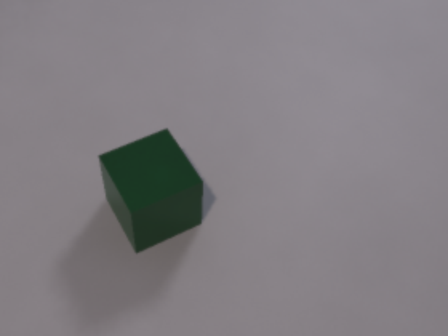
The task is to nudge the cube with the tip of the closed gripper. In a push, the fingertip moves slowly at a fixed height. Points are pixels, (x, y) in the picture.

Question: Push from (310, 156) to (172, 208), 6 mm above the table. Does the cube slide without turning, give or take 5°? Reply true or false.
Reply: false
